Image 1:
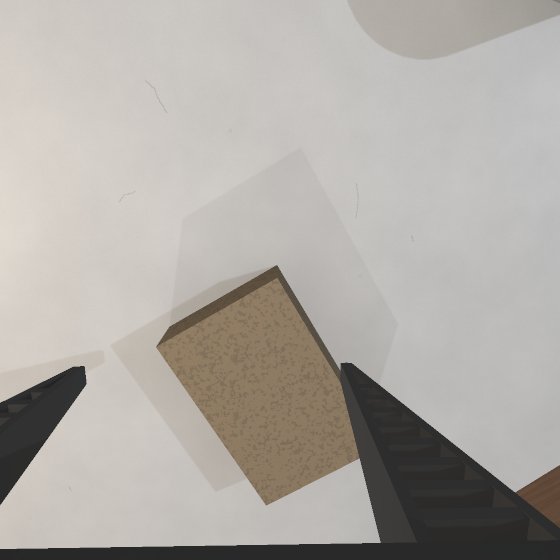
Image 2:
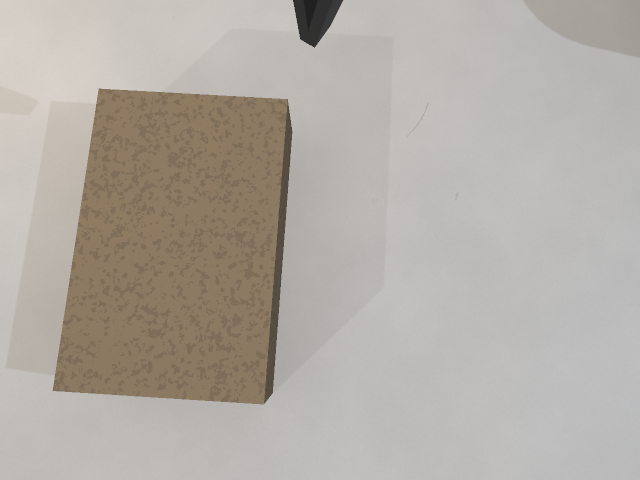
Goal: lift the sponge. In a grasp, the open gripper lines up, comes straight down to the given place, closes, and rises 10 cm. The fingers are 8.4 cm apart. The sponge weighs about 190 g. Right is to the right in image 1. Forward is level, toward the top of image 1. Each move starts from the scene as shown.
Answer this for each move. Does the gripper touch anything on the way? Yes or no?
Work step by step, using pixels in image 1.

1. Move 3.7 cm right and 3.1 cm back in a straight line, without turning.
Path of the gripper's tip: (213, 373) to (321, 455)
Height above the table: 10.9 cm to 10.9 cm
Nothing is in the way.
Answer: No

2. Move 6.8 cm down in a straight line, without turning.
Path of the gripper's tip: (213, 373) to (232, 310)
Height above the table: 10.9 cm to 4.1 cm
Nothing is in the way.
Answer: No
